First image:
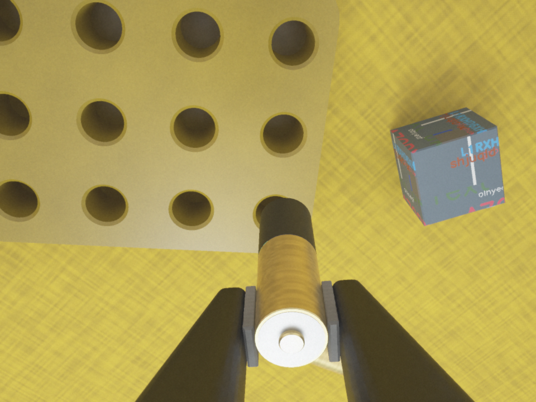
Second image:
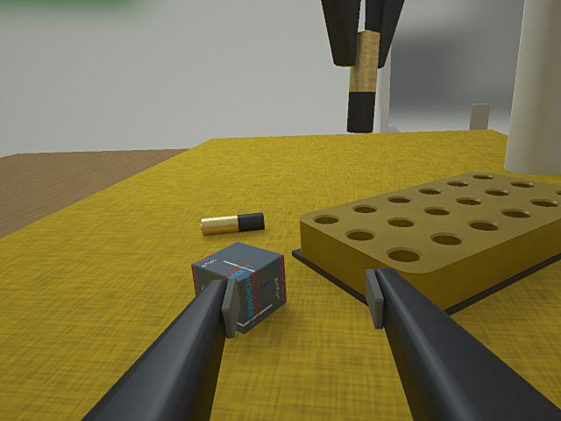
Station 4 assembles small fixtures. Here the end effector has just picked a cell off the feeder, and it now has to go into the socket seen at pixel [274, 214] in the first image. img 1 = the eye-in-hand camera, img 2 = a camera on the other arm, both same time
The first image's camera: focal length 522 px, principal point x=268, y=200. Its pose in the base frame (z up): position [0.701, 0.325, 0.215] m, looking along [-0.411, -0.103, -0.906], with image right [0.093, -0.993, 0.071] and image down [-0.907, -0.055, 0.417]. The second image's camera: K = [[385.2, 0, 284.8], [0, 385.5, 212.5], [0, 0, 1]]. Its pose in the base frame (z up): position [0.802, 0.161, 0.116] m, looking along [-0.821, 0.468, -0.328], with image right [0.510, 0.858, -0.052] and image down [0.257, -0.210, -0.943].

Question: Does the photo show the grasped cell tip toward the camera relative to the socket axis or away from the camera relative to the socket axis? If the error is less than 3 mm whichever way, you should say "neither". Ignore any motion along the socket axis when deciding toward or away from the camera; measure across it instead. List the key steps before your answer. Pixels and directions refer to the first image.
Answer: The first image: tip at x=285, y=220, socket at x=274, y=214
The second image: tip at x=359, y=132, socket at x=326, y=219
Let g be the gap along the axis, d the offset away from the first image's camera, and s the offset to the right in the first image
s ≈ 3.0 mm
In the first image it looks 2.1 mm out along the axis: 0.45 g + 0.89 d - 0.01 s = 2.1
In the second image it looks 47.5 mm out along the axis: 0.94 g + 0.21 d - 0.27 s = 47.5
Solving: g = 57.3 mm, d = -26.6 mm
Answer: toward

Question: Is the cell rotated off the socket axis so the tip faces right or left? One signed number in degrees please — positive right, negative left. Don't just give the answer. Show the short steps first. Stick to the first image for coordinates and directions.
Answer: Tip at x=285, y=220
50 mm back along its center line: x=291, y=339
If it were straight, that would be at x=312, y=338
The difference has a component of 20.4 px left
At about 5.24 px/mm, that's 20.4 / 5.24 = 3.9 mm
Its rear end leans asin(3.9 / 50) = 4° that way, so its tip points right
Answer: 4

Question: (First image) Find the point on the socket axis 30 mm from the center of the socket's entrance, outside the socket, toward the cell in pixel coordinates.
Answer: x=282, y=252

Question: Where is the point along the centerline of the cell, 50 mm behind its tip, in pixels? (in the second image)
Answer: x=365, y=33

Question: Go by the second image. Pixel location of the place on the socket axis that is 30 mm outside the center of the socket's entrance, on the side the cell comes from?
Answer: x=325, y=174

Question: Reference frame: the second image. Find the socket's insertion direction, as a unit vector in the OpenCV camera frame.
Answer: [0.05, 0.94, 0.33]

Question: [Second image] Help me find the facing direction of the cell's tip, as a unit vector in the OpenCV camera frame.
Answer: [-0.01, 0.96, 0.28]

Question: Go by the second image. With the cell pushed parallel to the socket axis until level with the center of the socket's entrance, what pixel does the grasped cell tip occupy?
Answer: x=358, y=229

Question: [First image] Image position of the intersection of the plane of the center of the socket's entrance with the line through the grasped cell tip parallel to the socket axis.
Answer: x=270, y=151
